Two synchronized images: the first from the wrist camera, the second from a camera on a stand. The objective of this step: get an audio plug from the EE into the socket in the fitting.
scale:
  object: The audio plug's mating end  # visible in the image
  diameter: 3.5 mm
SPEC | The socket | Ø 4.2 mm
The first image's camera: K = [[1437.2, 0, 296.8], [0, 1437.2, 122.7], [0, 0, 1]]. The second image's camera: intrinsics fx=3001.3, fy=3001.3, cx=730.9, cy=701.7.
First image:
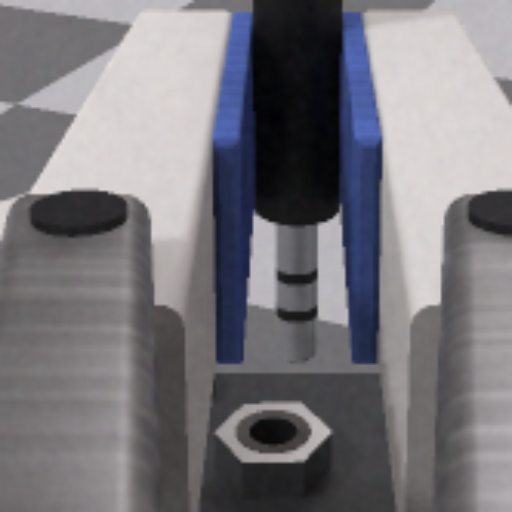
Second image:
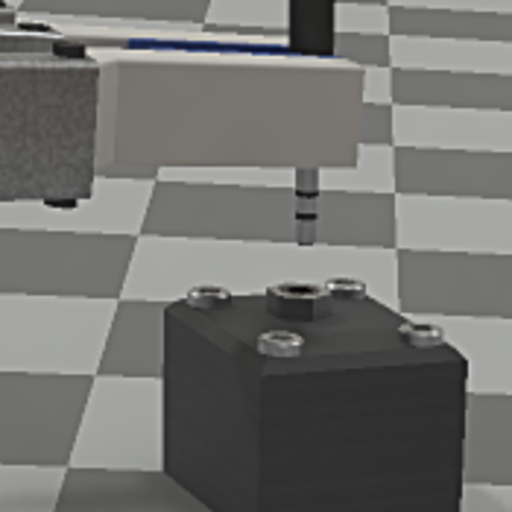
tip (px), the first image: (296, 355)
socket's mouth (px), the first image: (273, 431)
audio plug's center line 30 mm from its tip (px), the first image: (297, 21)
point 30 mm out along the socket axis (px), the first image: (271, 113)
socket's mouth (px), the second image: (299, 290)
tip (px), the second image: (305, 244)
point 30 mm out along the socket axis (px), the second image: (304, 99)
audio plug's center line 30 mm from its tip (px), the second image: (310, 50)
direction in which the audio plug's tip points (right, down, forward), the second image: [-0.08, 0.93, 0.37]
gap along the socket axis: 7.8 mm
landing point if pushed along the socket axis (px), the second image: (304, 293)
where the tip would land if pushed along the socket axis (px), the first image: (296, 432)

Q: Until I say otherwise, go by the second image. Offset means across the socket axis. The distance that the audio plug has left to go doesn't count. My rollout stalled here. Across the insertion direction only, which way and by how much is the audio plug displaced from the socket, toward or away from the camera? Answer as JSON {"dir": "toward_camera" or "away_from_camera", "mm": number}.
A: {"dir": "toward_camera", "mm": 1.9}

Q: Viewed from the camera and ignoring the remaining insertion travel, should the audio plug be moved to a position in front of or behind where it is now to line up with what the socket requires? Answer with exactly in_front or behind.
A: behind

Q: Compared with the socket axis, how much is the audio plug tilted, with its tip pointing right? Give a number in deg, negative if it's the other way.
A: 0

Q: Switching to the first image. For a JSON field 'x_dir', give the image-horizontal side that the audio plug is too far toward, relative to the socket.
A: right

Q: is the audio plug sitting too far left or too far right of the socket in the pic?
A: too far right
